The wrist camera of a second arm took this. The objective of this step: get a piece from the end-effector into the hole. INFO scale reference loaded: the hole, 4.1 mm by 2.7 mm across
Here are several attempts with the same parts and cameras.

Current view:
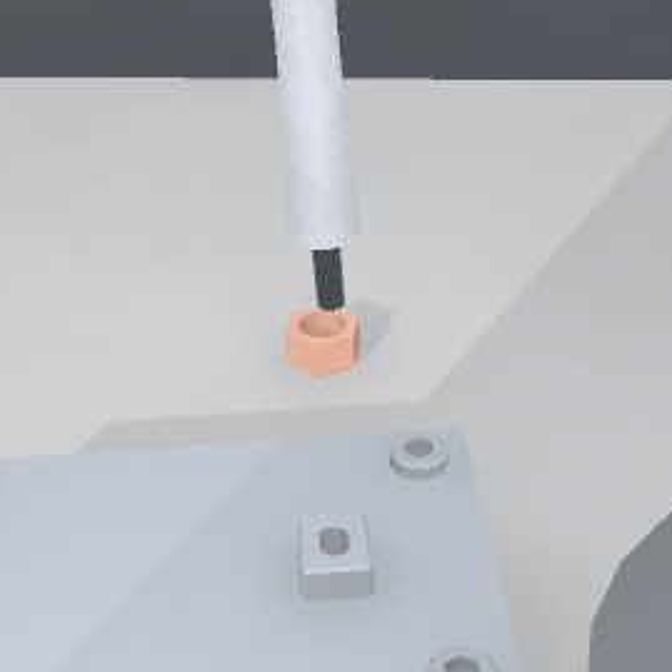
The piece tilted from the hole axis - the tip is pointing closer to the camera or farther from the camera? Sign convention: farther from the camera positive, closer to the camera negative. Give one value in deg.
-1

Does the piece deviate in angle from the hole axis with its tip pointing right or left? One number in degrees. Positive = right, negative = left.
3

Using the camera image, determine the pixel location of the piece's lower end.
[330, 299]

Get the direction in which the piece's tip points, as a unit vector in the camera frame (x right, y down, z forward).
[0.07, 0.71, 0.71]

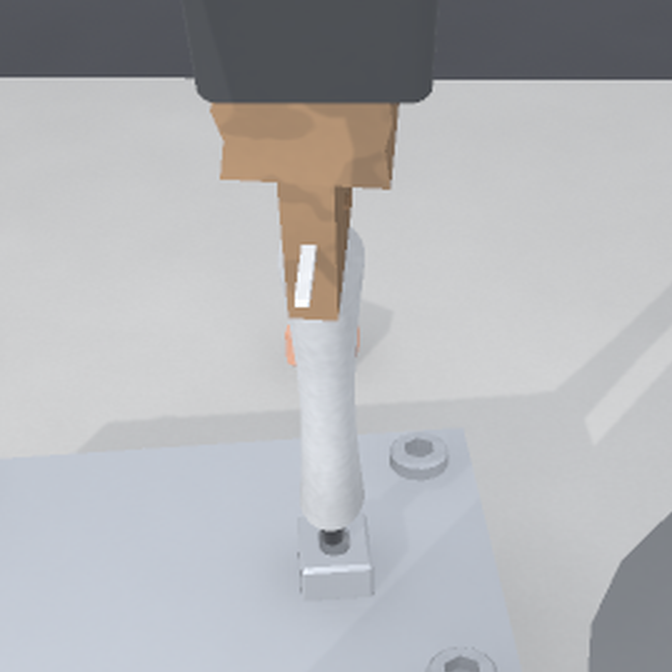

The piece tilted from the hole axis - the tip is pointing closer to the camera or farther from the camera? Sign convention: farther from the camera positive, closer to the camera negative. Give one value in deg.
20

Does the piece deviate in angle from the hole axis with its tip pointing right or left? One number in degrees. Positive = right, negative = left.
0

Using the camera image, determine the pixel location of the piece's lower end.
[333, 529]

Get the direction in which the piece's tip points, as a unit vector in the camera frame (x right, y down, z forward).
[0.01, 0.41, 0.91]

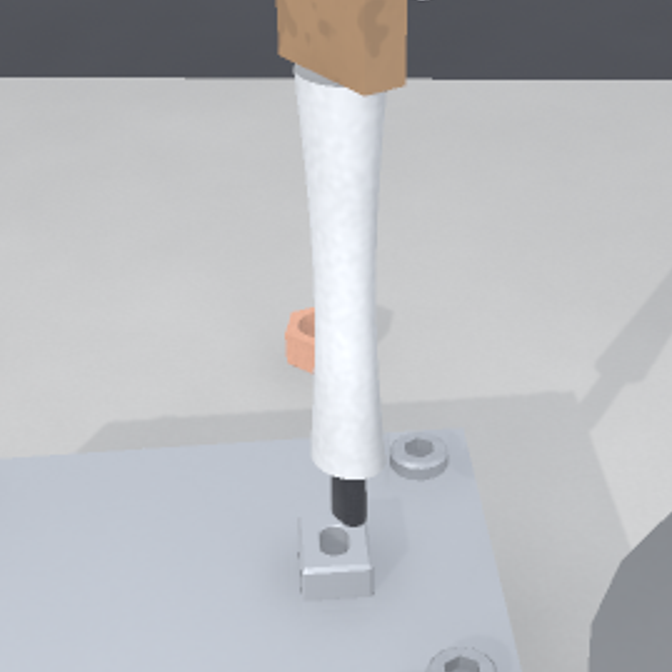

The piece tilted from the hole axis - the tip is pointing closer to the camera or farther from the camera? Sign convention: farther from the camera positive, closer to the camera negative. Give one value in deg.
-3

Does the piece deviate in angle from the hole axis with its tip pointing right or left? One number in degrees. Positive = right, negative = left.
-1

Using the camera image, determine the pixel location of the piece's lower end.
[349, 515]

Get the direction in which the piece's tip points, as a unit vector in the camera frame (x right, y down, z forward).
[0.02, 0.74, 0.67]

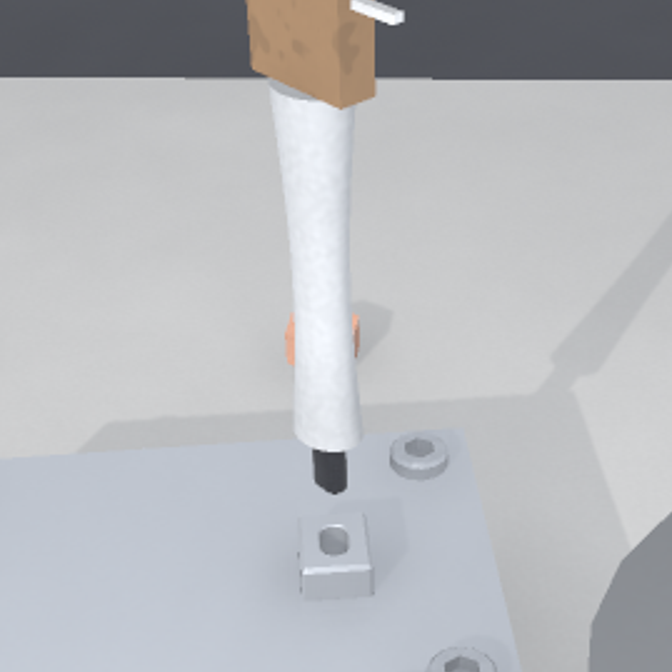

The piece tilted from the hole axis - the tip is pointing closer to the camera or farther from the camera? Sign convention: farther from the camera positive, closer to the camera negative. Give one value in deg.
0

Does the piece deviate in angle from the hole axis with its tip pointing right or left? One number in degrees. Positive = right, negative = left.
0

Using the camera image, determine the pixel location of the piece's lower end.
[330, 483]

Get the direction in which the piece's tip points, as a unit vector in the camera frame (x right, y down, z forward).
[0.02, 0.70, 0.71]
